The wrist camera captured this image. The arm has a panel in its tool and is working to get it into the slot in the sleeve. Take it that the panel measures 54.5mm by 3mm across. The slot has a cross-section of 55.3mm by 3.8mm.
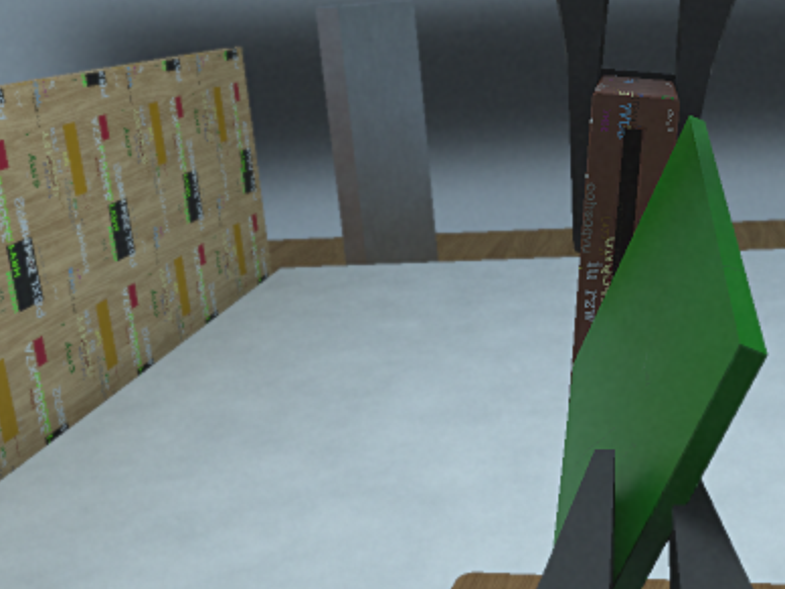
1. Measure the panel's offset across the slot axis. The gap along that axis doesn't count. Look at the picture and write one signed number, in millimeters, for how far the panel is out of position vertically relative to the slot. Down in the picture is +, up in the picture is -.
-7.3 mm

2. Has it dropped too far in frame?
No

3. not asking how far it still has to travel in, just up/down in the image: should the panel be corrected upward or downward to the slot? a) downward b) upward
a

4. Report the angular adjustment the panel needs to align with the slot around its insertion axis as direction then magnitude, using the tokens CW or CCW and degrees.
CCW 19

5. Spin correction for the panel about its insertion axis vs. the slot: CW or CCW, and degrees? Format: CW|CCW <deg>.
CCW 19

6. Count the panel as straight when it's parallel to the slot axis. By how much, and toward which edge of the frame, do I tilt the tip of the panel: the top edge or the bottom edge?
7° toward the bottom edge

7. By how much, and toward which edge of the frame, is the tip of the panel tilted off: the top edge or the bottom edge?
7° toward the top edge

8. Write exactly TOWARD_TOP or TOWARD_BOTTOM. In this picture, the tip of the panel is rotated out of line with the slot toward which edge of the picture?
TOWARD_TOP

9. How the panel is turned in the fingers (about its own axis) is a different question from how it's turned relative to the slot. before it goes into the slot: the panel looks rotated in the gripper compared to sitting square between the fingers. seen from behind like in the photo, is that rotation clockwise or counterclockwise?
clockwise

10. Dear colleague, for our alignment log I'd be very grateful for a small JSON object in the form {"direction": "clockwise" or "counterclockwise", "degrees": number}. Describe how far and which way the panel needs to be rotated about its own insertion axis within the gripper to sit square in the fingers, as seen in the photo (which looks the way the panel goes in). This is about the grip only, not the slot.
{"direction": "counterclockwise", "degrees": 24}

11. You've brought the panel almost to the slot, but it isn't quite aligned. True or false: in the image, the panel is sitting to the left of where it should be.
False

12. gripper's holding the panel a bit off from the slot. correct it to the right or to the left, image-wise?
to the left

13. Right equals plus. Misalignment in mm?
3.0 mm
